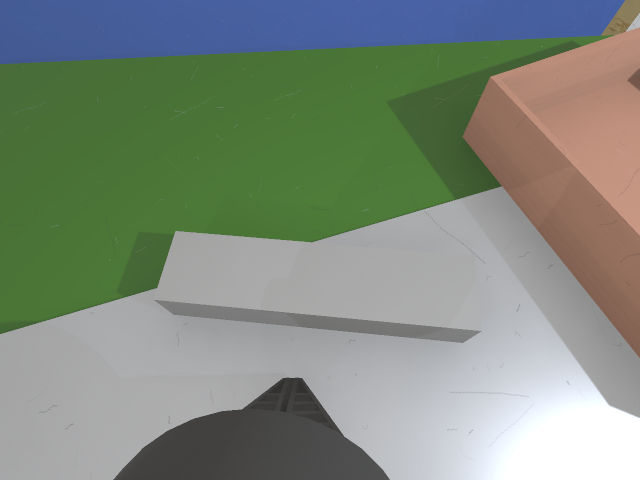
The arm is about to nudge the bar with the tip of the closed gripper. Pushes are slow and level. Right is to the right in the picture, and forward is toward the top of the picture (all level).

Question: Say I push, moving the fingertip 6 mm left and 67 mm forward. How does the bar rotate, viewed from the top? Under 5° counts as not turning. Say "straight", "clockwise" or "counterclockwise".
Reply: clockwise
